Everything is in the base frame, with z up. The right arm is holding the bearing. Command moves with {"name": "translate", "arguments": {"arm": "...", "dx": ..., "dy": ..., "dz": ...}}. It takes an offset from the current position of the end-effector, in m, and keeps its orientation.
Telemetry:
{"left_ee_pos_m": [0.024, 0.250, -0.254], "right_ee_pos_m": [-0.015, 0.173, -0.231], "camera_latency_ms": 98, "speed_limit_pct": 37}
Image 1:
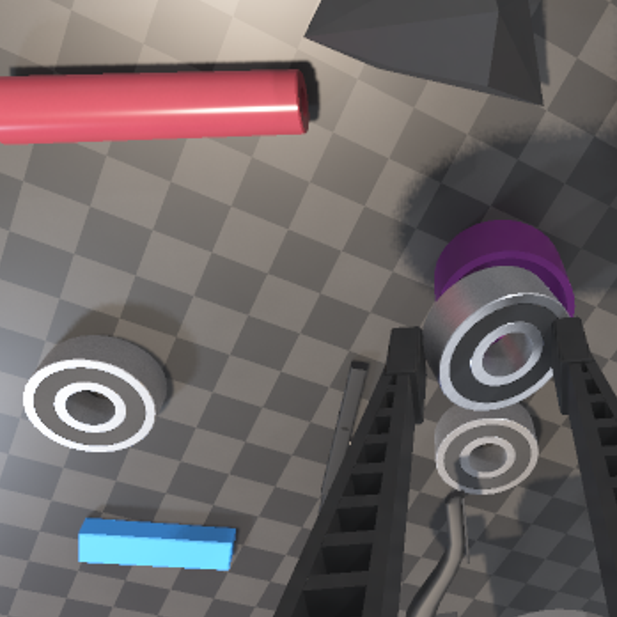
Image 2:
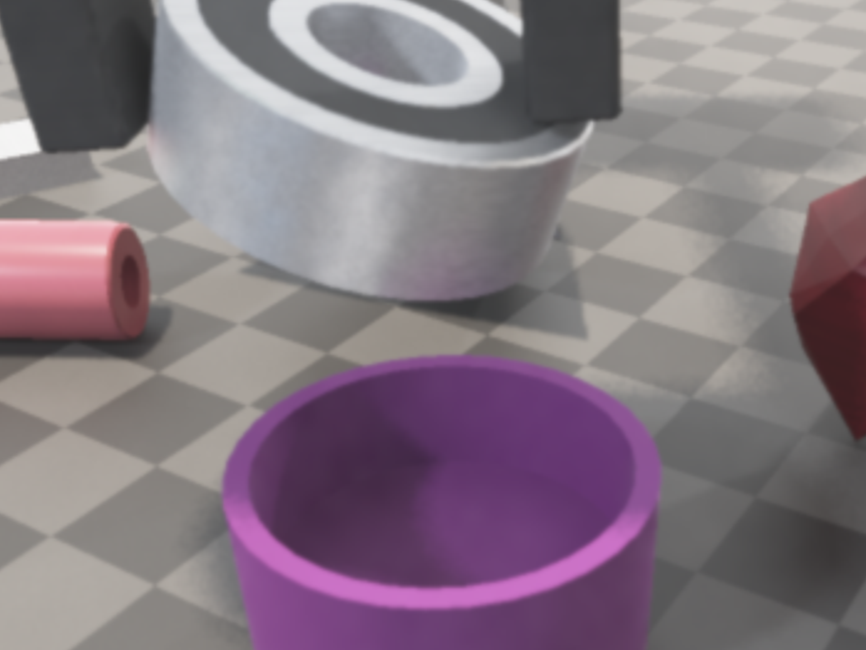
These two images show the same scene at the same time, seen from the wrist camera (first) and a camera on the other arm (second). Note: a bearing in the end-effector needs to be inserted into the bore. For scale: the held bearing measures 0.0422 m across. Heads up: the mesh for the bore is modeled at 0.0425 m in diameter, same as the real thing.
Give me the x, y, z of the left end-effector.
[0.024, 0.250, -0.254]
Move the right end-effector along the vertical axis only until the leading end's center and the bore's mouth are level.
{"name": "translate", "arguments": {"arm": "right", "dx": 0.000, "dy": 0.000, "dz": -0.027}}
